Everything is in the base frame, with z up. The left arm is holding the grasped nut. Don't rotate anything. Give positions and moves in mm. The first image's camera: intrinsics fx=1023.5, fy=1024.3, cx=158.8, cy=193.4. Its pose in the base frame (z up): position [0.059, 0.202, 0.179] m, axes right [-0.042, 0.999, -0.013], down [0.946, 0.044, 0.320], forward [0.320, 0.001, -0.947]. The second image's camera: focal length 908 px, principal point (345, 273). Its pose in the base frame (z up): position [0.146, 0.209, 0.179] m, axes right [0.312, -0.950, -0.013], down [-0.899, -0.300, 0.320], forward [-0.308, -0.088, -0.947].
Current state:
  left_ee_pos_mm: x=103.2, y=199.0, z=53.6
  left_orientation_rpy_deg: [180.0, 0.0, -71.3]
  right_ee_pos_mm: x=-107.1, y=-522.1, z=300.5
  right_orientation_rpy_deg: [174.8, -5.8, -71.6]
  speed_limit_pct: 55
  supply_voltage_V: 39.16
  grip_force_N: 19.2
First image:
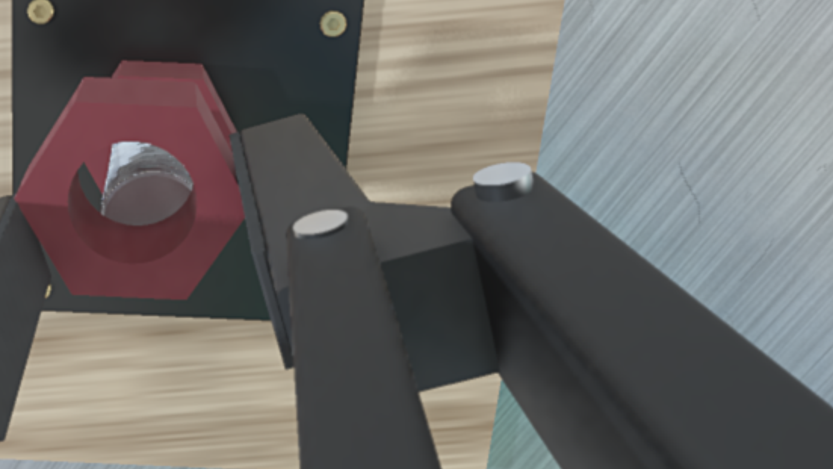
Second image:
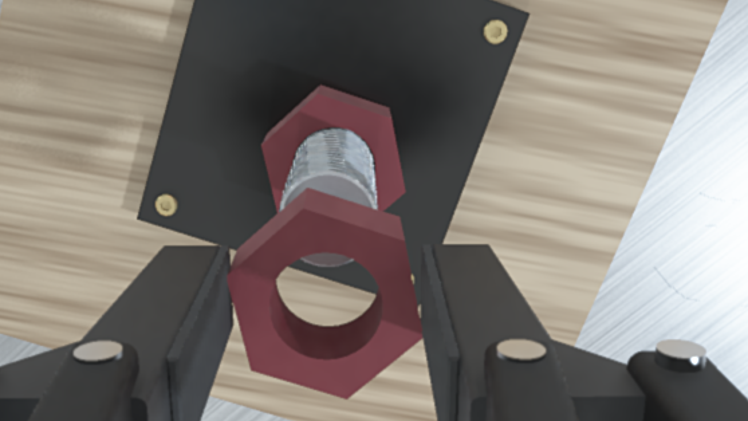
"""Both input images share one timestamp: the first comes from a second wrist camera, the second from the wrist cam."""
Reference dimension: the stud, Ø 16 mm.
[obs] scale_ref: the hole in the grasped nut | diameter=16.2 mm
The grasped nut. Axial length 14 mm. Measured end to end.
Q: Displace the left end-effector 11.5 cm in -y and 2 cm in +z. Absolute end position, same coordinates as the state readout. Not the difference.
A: x=103.2, y=84.0, z=73.6
